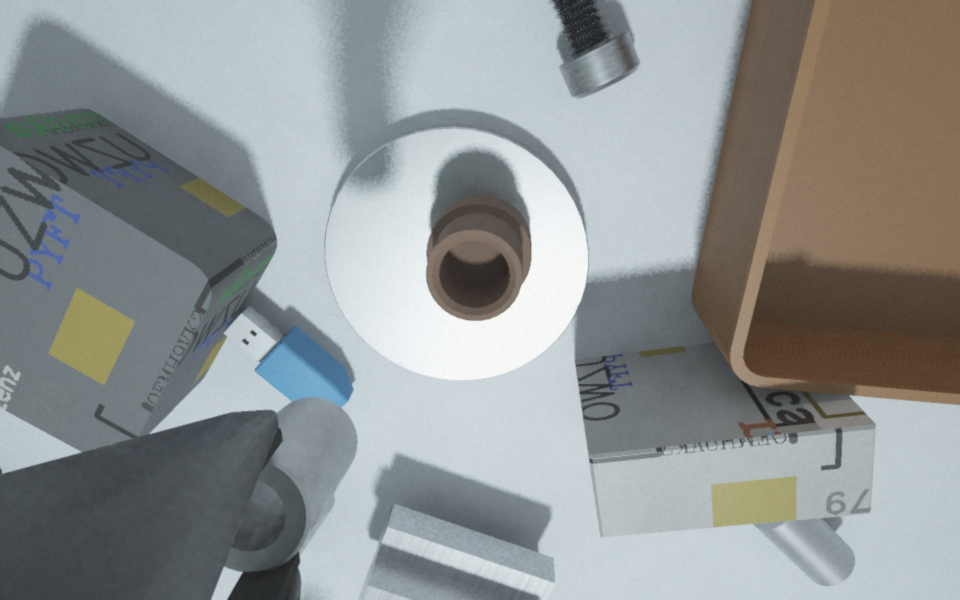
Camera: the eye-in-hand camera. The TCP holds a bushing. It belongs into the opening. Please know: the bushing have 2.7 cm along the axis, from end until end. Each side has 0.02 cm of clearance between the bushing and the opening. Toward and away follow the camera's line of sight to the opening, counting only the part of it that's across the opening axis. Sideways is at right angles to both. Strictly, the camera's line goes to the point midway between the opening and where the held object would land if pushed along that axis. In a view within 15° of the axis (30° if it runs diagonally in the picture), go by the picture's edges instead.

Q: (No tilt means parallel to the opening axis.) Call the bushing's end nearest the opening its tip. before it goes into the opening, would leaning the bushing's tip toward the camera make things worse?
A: no
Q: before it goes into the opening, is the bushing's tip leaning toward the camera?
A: no
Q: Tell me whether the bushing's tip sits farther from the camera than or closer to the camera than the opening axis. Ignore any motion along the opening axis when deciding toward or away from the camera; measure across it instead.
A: Farther
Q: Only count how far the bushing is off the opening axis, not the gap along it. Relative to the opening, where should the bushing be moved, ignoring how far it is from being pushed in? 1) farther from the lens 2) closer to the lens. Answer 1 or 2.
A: 2
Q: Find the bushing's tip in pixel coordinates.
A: (312, 441)
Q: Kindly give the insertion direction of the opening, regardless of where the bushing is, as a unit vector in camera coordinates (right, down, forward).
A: [0.07, -0.37, 0.92]
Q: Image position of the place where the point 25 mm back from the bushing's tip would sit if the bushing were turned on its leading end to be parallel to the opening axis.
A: (246, 561)
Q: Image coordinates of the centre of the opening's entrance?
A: (473, 277)
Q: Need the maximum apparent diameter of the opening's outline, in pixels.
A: 72 px
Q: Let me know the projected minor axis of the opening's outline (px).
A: 67 px
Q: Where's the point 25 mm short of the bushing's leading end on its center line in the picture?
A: (255, 507)
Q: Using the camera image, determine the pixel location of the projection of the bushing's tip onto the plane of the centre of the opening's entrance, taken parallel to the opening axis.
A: (368, 340)
